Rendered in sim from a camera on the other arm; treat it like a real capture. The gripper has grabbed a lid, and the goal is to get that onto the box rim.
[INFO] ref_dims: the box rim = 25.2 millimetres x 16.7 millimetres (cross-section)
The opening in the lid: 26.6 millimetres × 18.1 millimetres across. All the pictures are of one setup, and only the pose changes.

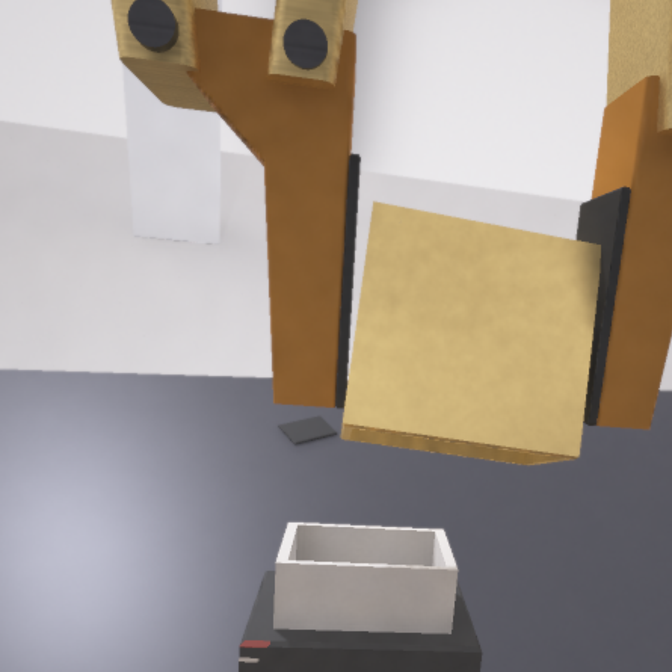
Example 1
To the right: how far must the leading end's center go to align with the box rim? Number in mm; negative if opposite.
-10.4
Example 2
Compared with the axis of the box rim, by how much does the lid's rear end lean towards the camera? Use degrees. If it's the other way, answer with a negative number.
-17
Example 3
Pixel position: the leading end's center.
(448, 448)
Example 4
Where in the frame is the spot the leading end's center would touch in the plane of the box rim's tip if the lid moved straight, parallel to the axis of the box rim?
(437, 567)

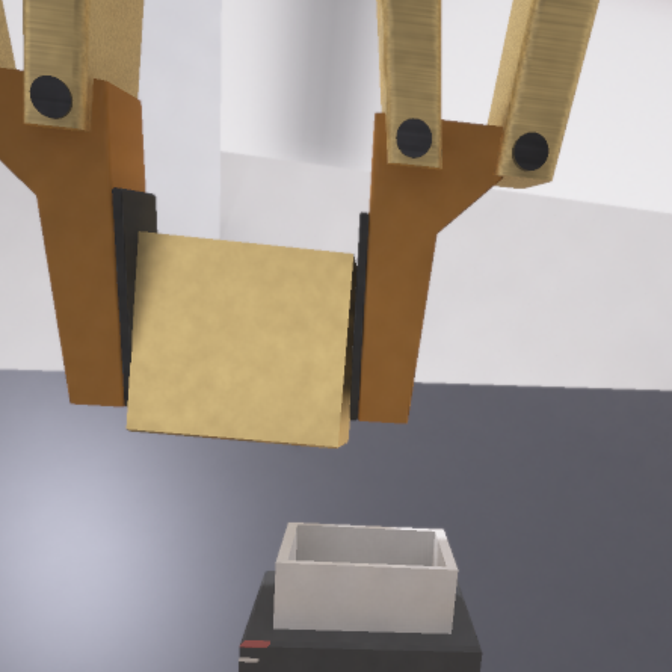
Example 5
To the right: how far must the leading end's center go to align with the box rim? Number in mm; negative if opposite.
18.6
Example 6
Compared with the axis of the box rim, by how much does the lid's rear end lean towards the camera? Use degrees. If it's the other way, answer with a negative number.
-10
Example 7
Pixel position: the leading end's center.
(249, 437)
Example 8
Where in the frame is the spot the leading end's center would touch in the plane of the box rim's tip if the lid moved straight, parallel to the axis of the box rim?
(247, 519)

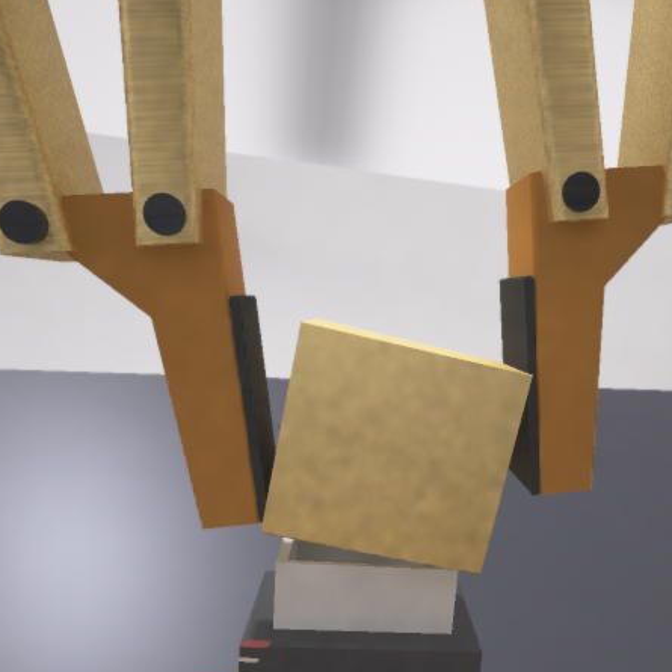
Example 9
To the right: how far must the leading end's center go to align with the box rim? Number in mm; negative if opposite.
-0.7
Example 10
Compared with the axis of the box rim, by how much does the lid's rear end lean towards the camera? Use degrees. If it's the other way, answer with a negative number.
-1
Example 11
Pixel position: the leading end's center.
(373, 529)
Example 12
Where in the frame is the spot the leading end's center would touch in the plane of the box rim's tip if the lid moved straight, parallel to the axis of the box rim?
(371, 551)

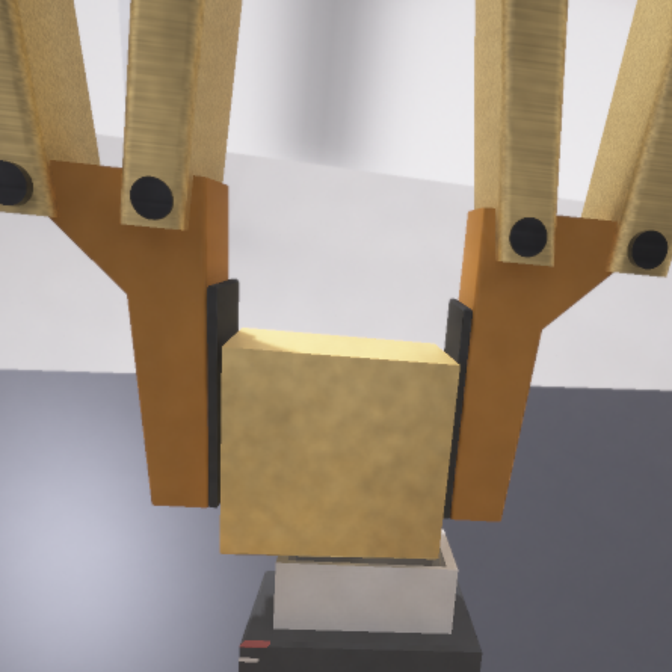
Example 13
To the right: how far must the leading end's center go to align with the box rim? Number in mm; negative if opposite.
5.6
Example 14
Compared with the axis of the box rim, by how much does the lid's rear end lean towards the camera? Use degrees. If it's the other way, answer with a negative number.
3
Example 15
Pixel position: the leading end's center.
(331, 527)
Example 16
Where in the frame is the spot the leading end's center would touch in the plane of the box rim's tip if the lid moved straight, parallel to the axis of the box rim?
(330, 541)

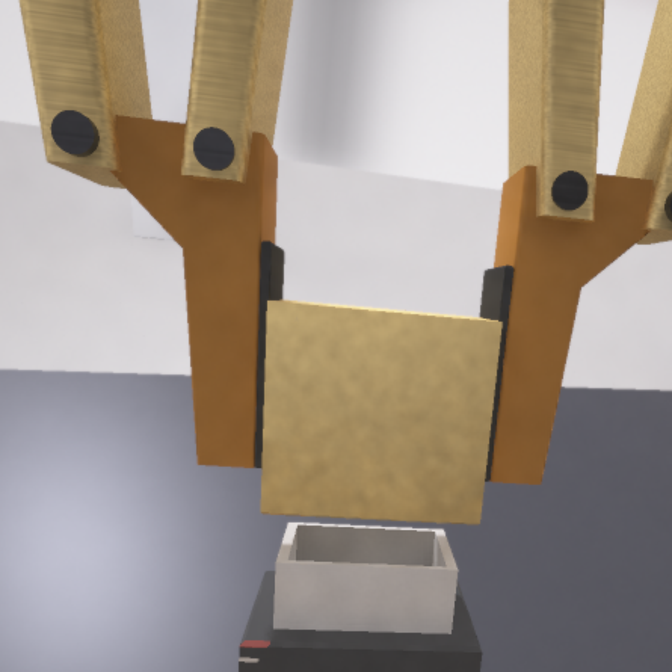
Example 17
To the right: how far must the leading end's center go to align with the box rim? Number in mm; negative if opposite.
0.0
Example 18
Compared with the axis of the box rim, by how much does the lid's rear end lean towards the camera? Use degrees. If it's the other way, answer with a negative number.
0
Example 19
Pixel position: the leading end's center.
(371, 497)
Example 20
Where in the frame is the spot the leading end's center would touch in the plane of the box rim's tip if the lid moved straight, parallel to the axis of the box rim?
(367, 544)

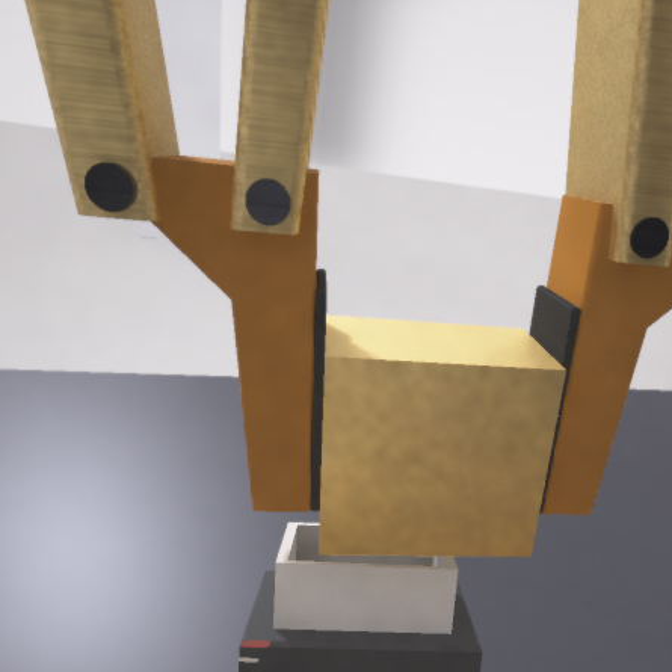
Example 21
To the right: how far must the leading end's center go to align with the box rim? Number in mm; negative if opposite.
-7.3
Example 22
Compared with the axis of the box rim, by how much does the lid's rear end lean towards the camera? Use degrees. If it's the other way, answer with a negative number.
11
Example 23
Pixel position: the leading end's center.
(418, 518)
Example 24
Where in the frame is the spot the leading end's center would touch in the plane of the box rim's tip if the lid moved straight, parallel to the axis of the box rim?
(416, 548)

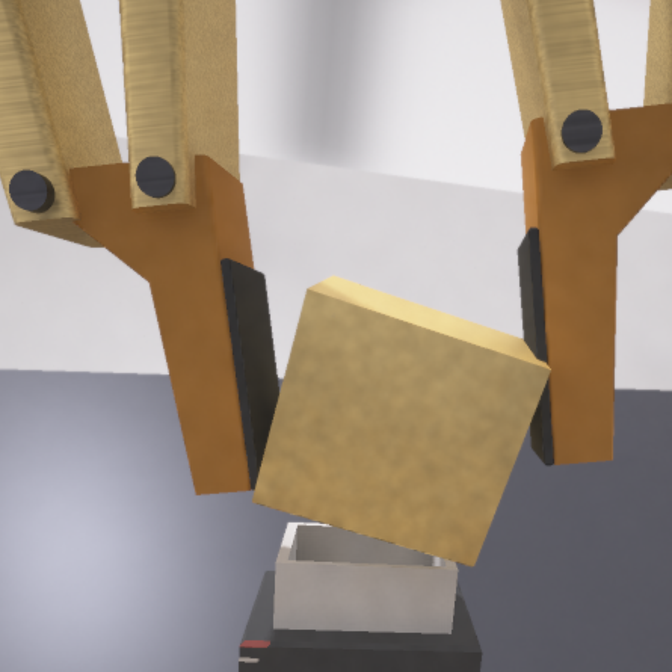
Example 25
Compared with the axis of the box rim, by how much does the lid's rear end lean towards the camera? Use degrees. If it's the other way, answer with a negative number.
7
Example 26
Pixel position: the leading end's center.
(371, 504)
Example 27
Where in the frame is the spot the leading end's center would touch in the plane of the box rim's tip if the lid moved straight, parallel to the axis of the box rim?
(367, 556)

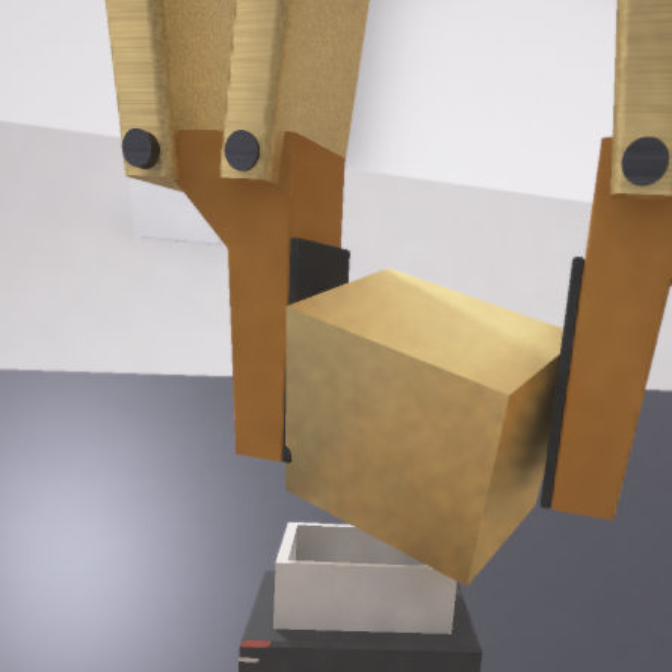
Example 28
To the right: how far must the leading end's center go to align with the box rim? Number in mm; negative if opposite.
-6.1
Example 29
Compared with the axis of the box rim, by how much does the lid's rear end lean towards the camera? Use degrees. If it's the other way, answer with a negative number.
21
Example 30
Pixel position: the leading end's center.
(413, 499)
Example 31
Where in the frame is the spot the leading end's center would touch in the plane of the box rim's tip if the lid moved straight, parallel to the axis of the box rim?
(408, 557)
